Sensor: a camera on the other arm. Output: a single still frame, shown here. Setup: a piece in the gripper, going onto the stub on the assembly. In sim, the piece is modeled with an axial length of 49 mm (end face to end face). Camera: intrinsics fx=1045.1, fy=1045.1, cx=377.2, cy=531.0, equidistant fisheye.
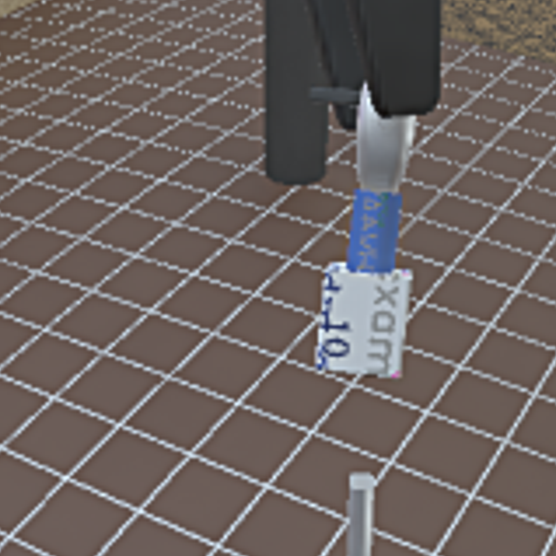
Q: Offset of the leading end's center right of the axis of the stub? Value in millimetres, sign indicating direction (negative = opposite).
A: -1.0
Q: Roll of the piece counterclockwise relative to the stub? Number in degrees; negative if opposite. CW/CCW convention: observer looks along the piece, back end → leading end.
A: -1
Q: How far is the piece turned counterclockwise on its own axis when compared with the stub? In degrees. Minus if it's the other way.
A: -1
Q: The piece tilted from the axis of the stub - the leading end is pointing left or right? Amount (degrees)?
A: left, 4°
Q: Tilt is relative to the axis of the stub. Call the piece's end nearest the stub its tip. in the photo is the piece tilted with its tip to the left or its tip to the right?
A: left
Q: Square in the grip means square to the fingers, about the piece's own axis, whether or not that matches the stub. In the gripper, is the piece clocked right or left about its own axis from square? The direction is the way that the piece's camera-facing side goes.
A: left
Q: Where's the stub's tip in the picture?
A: (361, 481)
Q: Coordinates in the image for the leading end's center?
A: (359, 364)
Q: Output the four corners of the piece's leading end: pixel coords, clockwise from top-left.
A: (323, 351), (399, 359), (399, 379), (314, 370)
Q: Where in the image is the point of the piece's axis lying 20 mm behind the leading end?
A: (373, 239)
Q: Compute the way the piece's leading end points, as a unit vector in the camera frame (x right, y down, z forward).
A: [-0.11, 0.94, 0.32]
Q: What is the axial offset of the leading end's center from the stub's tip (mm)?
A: 17.6 mm
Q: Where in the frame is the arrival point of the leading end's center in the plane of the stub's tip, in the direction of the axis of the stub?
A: (355, 471)
